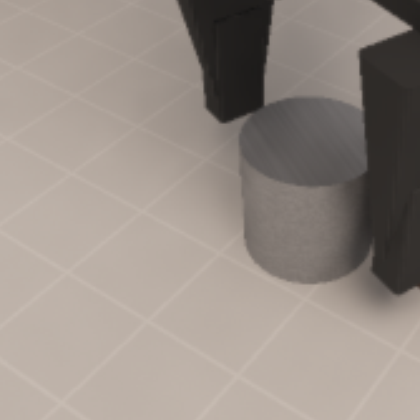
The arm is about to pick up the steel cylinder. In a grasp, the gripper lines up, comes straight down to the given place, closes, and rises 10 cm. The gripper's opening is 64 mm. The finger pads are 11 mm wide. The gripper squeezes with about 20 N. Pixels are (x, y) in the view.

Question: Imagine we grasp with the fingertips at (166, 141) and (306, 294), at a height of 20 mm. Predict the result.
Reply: It slips out as the fingers close.
